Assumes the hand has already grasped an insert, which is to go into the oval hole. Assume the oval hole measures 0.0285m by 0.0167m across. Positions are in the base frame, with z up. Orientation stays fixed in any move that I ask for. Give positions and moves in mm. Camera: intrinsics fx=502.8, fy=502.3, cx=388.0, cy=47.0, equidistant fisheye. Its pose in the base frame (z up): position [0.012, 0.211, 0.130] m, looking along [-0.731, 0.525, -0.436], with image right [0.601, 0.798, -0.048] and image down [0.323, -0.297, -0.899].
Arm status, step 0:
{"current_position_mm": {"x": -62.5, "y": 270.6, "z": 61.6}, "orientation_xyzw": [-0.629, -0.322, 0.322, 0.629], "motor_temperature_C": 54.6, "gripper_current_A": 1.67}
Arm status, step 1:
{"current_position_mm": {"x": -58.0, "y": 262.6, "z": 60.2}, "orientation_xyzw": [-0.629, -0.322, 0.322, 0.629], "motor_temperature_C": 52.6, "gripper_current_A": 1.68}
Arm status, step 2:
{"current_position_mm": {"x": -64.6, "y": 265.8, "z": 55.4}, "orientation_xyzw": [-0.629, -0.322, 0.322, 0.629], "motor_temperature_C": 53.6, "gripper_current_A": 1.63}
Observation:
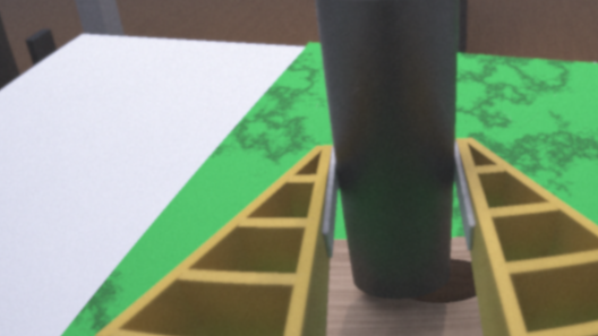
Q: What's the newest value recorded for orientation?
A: [-0.629, -0.322, 0.322, 0.629]
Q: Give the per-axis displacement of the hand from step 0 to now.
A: {"x": -2.1, "y": -4.8, "z": -6.2}
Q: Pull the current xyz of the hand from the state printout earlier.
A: {"x": -64.6, "y": 265.8, "z": 55.4}
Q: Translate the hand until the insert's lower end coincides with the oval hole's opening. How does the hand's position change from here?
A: {"x": 5.6, "y": 10.7, "z": -3.7}
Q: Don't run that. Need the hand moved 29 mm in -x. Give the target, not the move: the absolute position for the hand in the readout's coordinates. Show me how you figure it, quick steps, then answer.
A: Now at {"x": -64.6, "y": 265.8, "z": 55.4}
Move by {"x": -29.0, "y": 0.0, "z": 0.0}
x: -64.6 - 29.0 = -93.6
y: 265.8 + 0.0 = 265.8
z: 55.4 + 0.0 = 55.4
Final answer: {"x": -93.6, "y": 265.8, "z": 55.4}
